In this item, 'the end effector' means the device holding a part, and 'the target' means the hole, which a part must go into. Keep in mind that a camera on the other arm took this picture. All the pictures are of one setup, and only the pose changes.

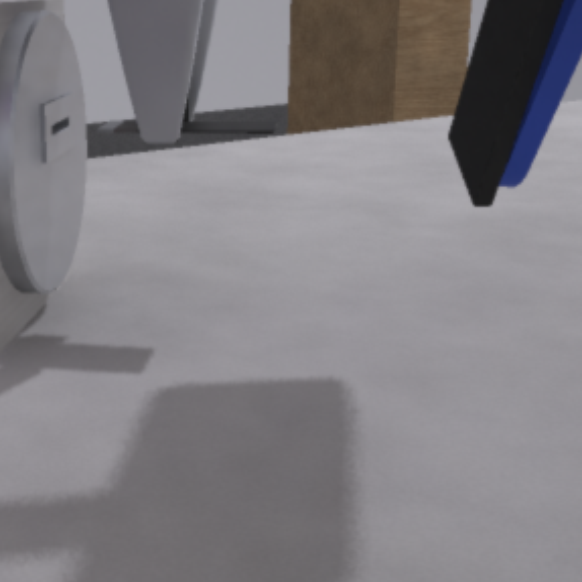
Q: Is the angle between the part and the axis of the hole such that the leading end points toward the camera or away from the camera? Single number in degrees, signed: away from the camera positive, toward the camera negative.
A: 0

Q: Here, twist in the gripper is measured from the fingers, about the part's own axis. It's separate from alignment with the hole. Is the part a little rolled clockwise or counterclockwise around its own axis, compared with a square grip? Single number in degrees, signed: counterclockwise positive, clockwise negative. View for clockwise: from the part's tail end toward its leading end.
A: 0

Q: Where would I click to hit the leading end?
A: [104, 126]

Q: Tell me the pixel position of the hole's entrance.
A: [61, 126]

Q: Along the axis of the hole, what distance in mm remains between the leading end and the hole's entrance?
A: 11.2 mm

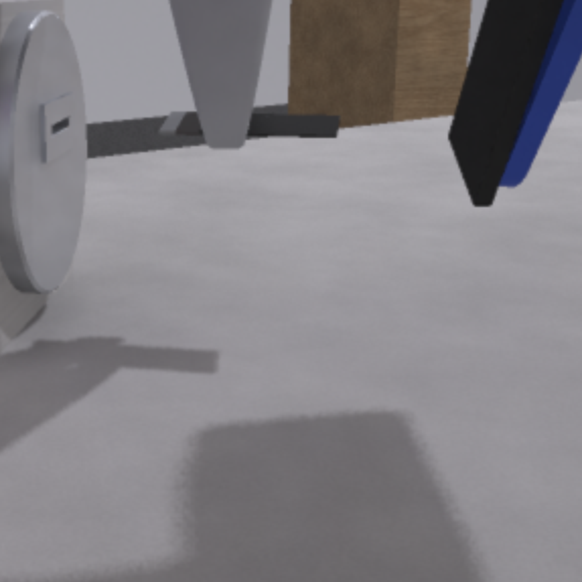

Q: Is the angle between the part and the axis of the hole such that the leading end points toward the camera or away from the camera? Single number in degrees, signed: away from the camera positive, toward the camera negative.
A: 2

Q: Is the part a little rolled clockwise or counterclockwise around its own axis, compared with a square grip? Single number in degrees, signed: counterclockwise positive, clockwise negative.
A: -1

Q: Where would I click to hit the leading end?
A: [165, 122]

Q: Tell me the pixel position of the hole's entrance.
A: [61, 126]

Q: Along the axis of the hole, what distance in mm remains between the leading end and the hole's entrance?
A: 26.3 mm

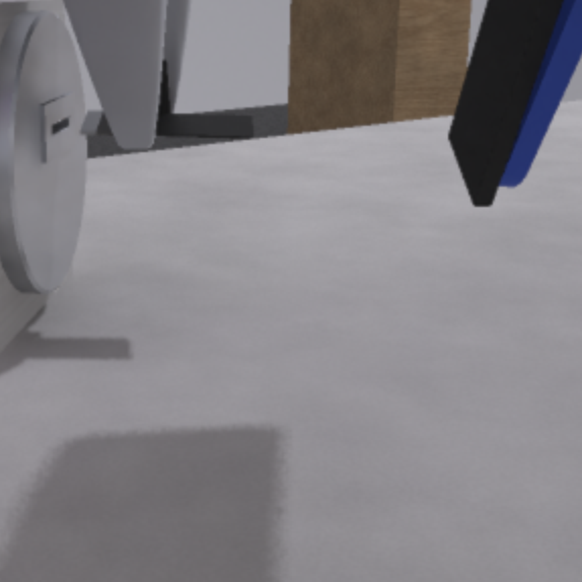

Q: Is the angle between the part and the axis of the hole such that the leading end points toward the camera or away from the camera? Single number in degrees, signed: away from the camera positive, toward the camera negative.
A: -7

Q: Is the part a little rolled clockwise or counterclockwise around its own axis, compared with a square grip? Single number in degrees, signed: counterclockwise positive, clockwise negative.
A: 0

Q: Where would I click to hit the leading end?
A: [84, 121]

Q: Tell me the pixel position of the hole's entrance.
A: [61, 126]

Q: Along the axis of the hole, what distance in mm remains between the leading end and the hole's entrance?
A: 5.6 mm

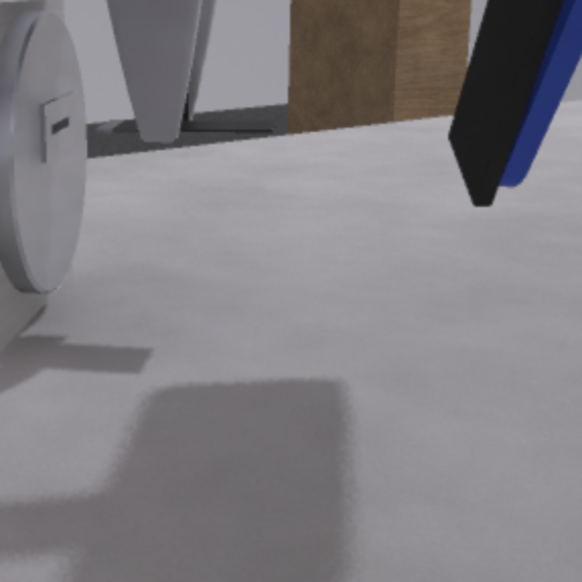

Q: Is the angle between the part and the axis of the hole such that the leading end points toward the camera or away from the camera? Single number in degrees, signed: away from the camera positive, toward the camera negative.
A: 0

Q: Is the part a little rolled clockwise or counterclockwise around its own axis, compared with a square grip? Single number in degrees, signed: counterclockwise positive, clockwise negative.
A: 0

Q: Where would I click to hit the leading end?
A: [103, 126]

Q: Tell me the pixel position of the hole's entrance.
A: [61, 126]

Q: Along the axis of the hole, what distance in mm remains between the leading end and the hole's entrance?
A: 11.0 mm

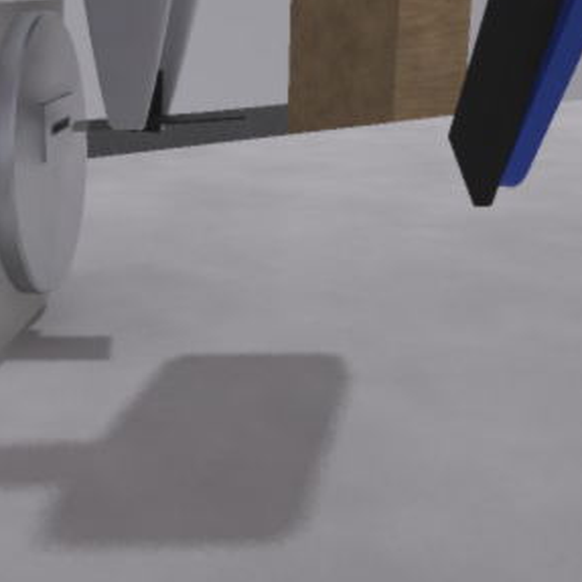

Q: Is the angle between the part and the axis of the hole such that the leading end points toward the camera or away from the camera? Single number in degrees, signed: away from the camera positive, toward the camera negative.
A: -11

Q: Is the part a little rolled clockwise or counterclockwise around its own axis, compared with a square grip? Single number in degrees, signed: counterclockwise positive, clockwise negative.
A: 10

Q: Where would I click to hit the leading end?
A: [73, 126]

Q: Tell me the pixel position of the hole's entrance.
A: [61, 126]

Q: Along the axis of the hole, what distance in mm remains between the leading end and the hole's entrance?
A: 3.2 mm

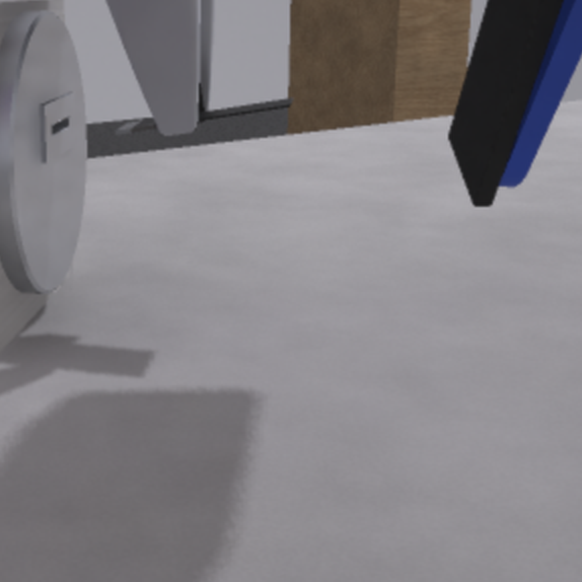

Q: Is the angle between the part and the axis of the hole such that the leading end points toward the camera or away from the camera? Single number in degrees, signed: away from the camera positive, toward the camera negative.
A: 1

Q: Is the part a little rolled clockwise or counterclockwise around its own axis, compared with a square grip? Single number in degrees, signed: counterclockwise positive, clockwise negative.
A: 0

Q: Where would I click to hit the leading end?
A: [121, 128]

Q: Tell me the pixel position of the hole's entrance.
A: [61, 126]

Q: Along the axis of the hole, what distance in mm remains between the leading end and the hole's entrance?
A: 15.4 mm

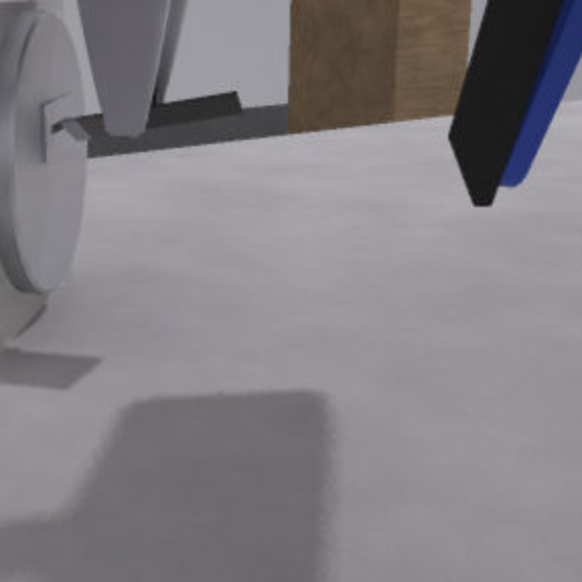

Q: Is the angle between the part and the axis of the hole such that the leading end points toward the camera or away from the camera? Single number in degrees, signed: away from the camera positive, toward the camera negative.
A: -1

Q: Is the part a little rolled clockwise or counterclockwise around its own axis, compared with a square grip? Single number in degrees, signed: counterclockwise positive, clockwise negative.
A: -24

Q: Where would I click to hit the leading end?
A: [68, 130]

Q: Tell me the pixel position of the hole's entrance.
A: [61, 126]

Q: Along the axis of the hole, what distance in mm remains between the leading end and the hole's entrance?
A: 3.7 mm

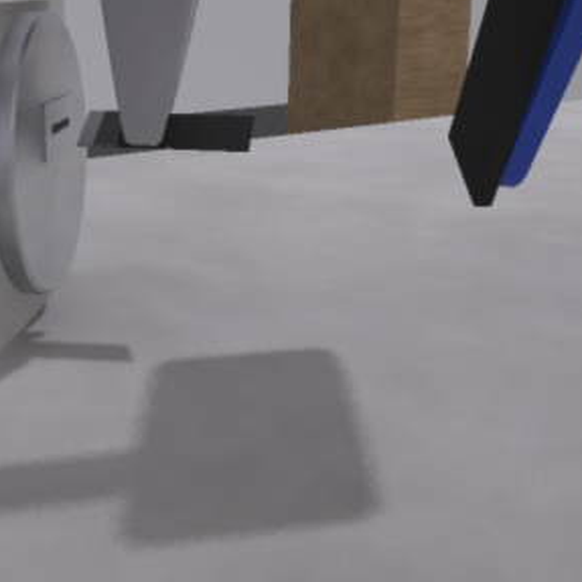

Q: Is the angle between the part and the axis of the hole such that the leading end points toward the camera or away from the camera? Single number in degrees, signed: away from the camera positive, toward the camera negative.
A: -1

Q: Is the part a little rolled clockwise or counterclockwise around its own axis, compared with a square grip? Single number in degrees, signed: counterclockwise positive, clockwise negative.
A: 24

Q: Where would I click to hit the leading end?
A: [83, 127]

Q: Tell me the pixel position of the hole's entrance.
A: [61, 126]

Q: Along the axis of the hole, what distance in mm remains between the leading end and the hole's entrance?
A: 5.4 mm
